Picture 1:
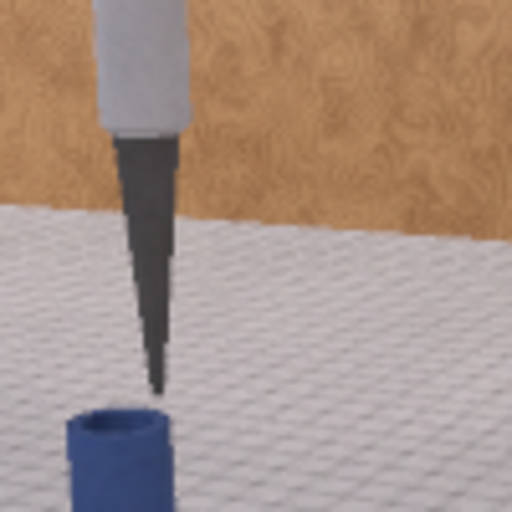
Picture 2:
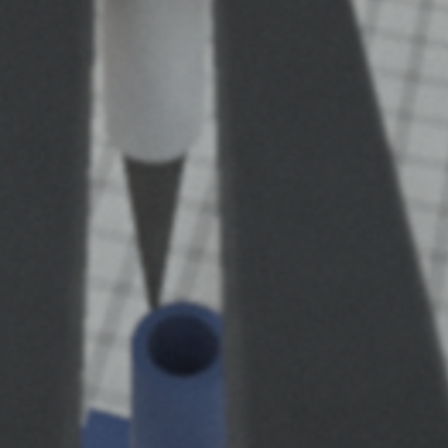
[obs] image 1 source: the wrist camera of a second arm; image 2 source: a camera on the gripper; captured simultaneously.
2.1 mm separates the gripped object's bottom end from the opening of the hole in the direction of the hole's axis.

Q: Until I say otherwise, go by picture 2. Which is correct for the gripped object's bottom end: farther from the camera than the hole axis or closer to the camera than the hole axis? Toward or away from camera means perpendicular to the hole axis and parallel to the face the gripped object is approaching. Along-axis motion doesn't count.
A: Farther
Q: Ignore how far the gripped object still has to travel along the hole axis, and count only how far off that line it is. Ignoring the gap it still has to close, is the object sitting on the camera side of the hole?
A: No
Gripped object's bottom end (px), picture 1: (158, 395)
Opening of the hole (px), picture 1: (118, 422)
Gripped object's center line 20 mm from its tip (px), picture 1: (149, 199)
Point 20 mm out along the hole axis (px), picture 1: (107, 226)
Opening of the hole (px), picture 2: (182, 345)
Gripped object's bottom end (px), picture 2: (153, 304)
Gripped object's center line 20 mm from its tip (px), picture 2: (153, 177)
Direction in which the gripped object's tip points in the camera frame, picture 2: [0.00, 0.76, 0.65]
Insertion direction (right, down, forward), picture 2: [-0.01, 0.76, 0.65]
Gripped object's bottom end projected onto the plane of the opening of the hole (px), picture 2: (153, 316)
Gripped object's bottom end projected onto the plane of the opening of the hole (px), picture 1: (159, 415)
